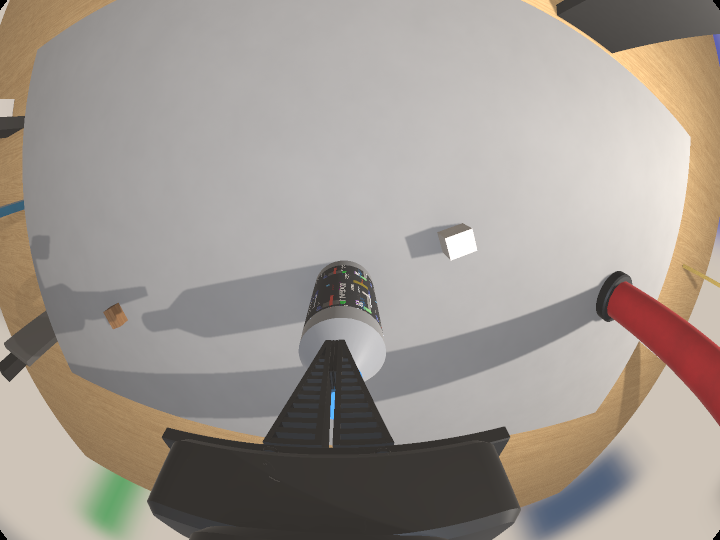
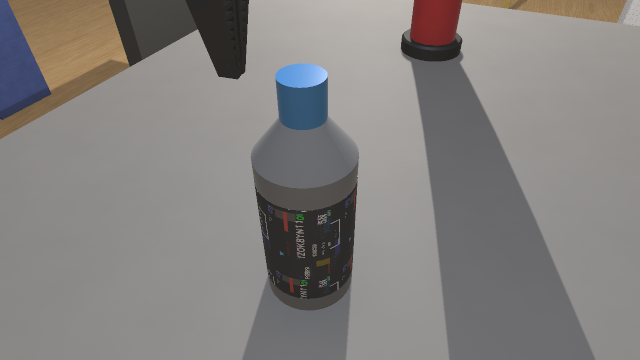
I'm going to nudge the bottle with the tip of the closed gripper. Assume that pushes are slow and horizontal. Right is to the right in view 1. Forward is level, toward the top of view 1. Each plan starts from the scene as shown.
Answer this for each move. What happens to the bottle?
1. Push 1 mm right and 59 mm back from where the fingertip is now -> It starts to tip over.
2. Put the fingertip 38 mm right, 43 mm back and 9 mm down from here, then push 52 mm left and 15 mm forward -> It starts to tip over.
